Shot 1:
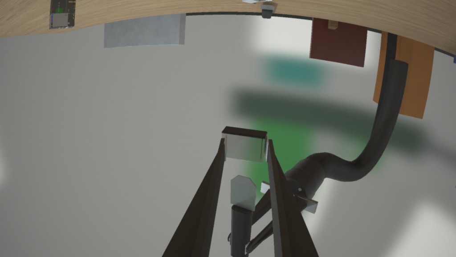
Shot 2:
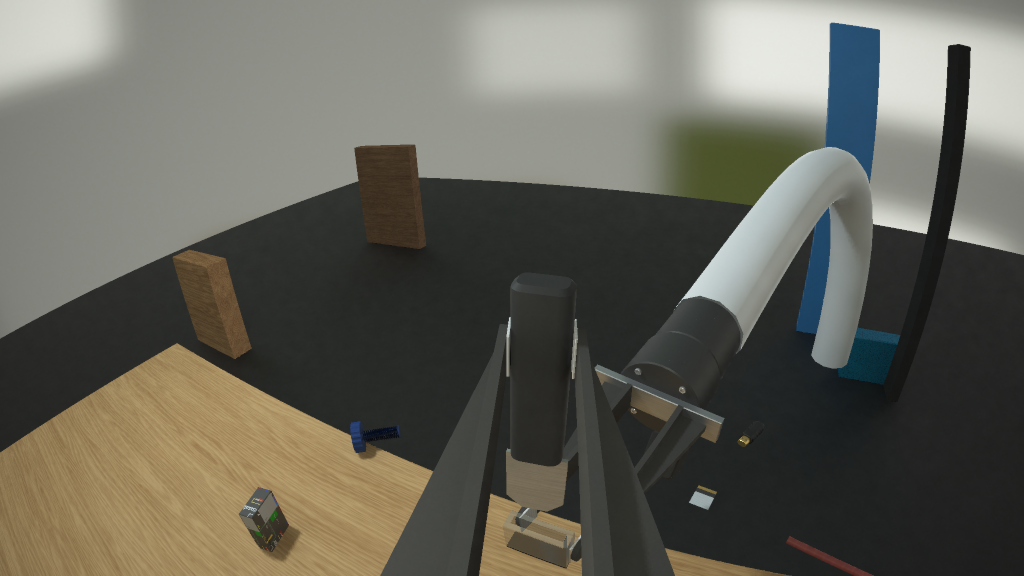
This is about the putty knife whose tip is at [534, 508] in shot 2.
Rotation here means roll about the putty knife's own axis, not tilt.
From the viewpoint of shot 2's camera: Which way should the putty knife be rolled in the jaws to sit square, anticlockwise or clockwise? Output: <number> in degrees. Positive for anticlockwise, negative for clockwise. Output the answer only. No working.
11
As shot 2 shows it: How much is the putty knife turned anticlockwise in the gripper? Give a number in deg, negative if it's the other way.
-11
